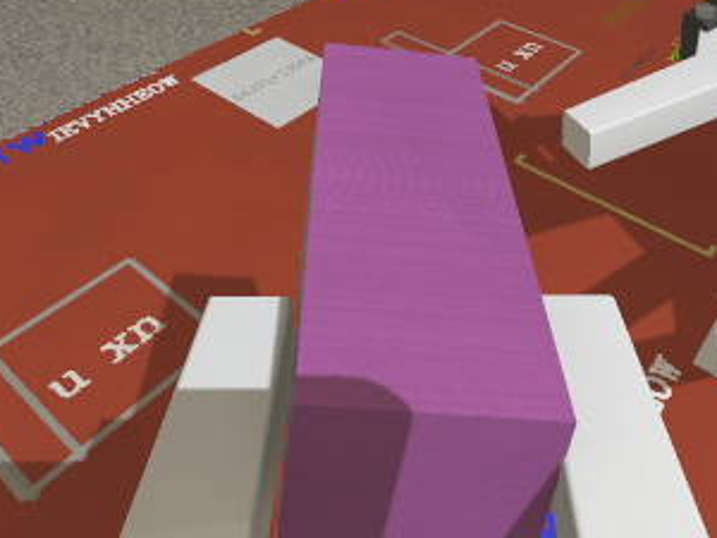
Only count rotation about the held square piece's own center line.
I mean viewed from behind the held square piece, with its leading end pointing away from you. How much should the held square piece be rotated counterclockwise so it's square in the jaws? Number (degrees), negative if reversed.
9

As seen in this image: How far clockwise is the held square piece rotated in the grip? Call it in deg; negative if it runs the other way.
9

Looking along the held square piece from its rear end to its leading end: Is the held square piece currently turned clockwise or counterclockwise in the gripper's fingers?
Clockwise

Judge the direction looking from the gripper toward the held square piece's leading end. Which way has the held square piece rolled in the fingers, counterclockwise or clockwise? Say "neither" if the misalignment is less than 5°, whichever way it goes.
Clockwise
